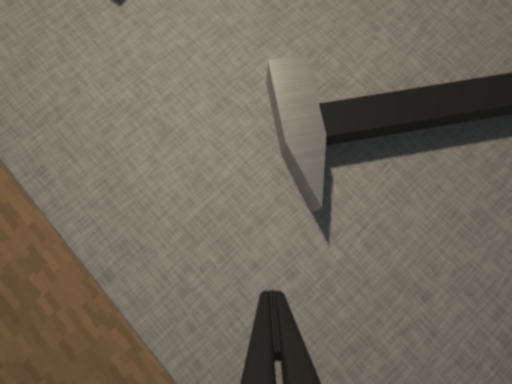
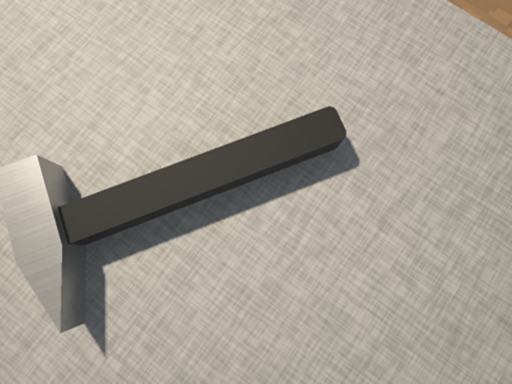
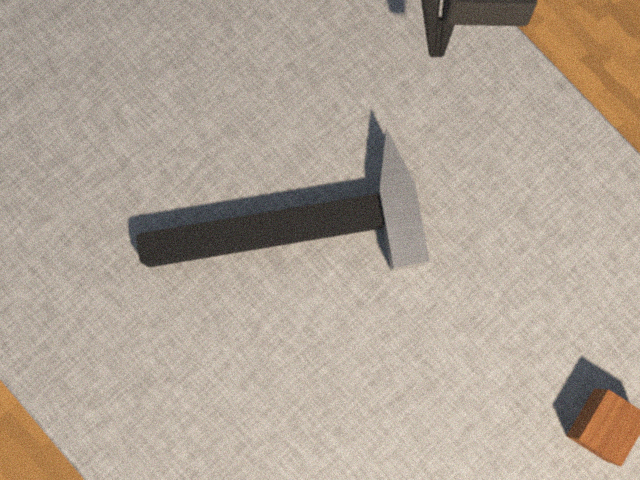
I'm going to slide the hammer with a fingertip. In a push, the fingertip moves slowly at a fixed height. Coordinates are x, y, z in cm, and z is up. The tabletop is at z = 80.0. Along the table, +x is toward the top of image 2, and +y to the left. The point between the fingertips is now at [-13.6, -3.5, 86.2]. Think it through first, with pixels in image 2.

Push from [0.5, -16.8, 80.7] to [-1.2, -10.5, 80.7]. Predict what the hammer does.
Center of mass: [64, 222]
Path: [246, 194] to [154, 218]
Looking along the push, its line passes 1.1 cm left of the center of mass.
The fingertip meets that side 83° from head-on, so it slides along it, and the force ends up near the center of mass.
Answer: It slides along with almost no turn.
